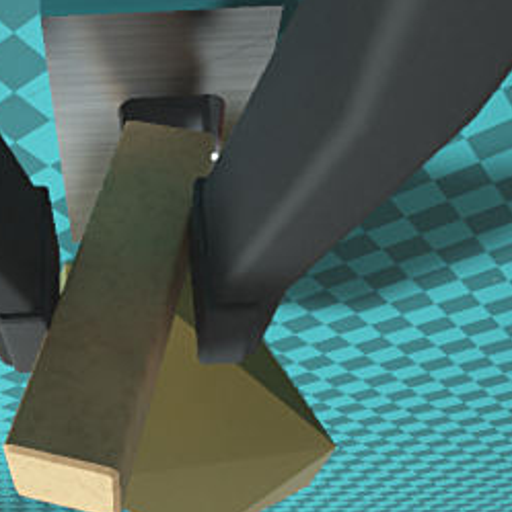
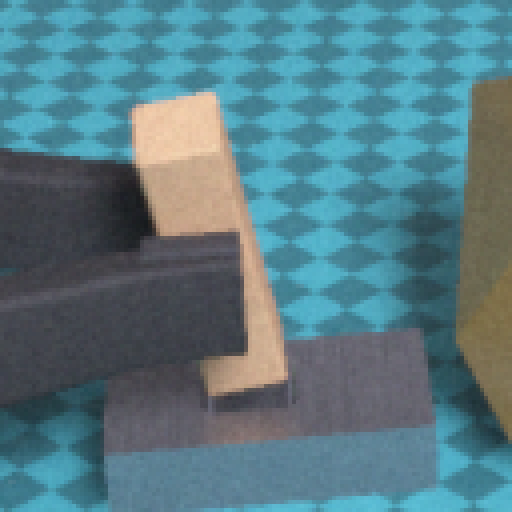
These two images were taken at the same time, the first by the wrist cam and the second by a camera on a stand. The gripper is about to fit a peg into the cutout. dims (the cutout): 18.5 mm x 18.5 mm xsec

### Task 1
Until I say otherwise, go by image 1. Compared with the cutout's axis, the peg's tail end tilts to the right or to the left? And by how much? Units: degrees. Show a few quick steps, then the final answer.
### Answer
Tip at (168, 158)
50 mm back along its center line: (98, 376)
If it were straight, that would be at (188, 404)
The difference has a component of 85.2 px to the left
At about 6.28 px/mm, that's 85.2 / 6.28 = 13.6 mm
Its tail end leans asin(13.6 / 50) = 16° that way, so its tip points to the right
Final answer: 16° left

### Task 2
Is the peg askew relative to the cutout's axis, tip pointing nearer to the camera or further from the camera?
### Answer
Further
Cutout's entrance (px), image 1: (170, 132)
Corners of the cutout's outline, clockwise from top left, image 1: (121, 101), (223, 96), (214, 160), (123, 165)
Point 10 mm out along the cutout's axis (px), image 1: (174, 174)
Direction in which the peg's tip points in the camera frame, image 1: [0.25, -0.81, 0.53]
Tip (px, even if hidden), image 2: (245, 360)
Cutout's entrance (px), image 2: (248, 384)
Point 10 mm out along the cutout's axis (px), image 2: (245, 343)
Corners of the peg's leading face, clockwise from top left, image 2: (206, 341), (278, 327), (284, 380), (211, 395)
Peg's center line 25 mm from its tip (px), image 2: (221, 280)
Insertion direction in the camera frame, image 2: [-0.02, 0.90, 0.43]
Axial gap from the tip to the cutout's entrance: 6.3 mm
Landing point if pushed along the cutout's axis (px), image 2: (247, 386)
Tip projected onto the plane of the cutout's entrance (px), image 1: (166, 131)
